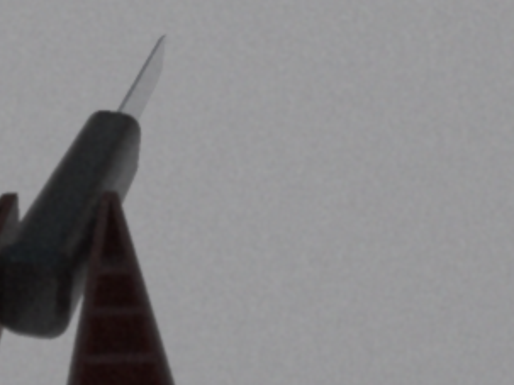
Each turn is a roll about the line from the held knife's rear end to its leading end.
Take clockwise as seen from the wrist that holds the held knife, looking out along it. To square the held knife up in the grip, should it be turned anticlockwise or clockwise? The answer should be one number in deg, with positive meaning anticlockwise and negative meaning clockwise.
7
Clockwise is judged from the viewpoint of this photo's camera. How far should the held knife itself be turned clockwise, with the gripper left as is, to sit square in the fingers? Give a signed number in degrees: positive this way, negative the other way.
-7
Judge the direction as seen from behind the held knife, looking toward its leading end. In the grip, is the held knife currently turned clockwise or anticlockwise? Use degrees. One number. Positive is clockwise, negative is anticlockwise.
7
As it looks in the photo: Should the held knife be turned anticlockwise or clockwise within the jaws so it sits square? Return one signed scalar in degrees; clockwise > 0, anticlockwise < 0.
-7
